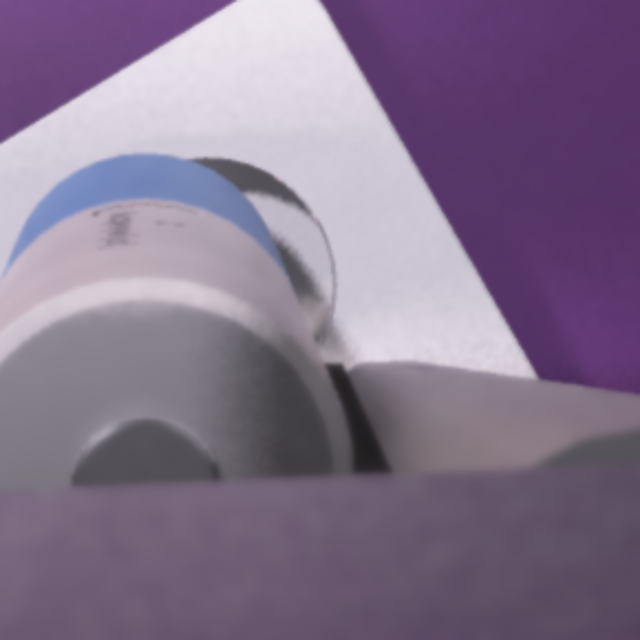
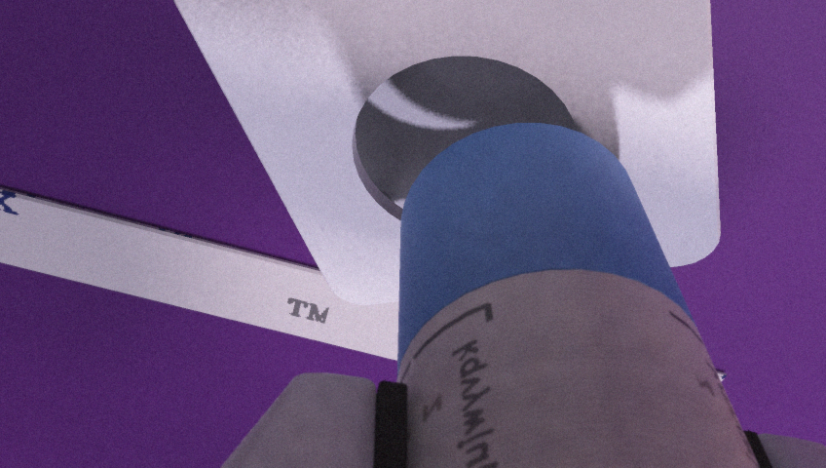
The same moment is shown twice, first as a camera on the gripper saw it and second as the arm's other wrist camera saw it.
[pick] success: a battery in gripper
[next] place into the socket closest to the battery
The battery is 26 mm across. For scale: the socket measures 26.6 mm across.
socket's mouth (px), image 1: [207, 288]
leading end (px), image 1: [145, 287]
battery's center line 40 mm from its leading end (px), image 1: [145, 428]
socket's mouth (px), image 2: [463, 157]
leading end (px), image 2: [517, 225]
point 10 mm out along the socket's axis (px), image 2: [458, 213]
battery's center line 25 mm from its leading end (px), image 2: [551, 399]
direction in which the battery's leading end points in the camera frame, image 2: [0.00, -0.59, 0.81]
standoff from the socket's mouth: 8.3 mm
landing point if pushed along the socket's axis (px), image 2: [518, 178]
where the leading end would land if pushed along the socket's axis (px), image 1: [138, 279]

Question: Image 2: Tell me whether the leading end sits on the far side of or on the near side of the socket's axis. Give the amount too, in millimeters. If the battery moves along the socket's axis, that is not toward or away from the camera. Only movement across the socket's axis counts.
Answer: far side, 2.8 mm

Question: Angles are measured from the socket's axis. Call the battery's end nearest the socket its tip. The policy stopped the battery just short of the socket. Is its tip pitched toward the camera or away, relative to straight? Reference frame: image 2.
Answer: Its tip is pitched away from the camera.

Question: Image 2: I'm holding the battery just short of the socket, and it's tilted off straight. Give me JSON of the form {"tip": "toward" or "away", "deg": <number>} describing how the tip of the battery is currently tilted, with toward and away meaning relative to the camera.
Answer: {"tip": "away", "deg": 7}

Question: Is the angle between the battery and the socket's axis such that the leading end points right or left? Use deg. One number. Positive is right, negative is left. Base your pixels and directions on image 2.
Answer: -6

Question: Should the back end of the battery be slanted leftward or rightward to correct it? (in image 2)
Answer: It should be slanted leftward.
